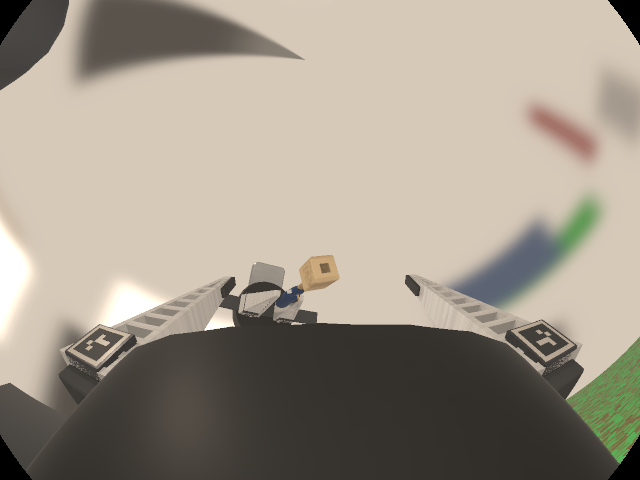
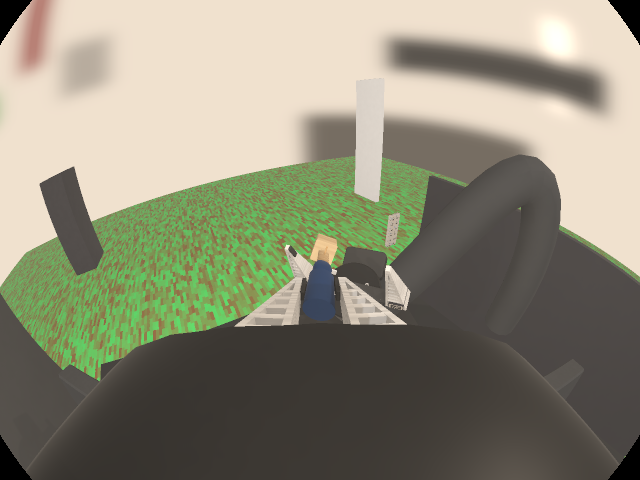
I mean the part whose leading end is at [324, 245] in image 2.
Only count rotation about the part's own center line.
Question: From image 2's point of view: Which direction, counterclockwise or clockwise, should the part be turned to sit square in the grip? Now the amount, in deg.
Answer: counterclockwise, 20°

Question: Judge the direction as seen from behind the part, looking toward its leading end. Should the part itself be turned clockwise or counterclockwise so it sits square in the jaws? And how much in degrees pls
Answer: counterclockwise, 20°

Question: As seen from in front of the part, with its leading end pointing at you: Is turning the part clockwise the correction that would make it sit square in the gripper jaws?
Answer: yes

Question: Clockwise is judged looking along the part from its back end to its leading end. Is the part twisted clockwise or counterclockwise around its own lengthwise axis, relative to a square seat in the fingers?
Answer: clockwise
